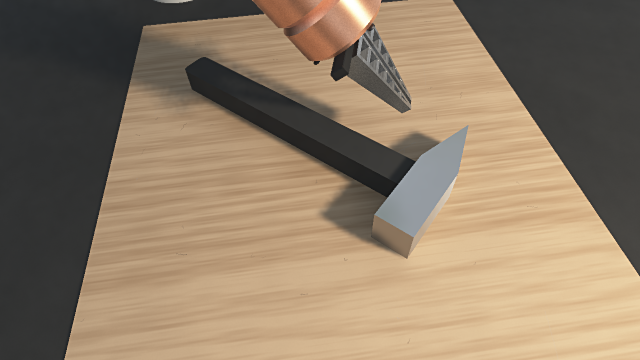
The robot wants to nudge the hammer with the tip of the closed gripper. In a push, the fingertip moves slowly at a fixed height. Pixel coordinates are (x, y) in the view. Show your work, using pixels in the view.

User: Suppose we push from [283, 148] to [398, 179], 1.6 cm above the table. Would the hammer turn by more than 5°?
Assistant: Center of mass: [404, 182]
The line of the push goes through the center of mass.
The fingertip meets that side 74° from head-on, so it slides along it, and the force ends up left of the center of mass.
That turns it clockwise.
Answer: Yes.
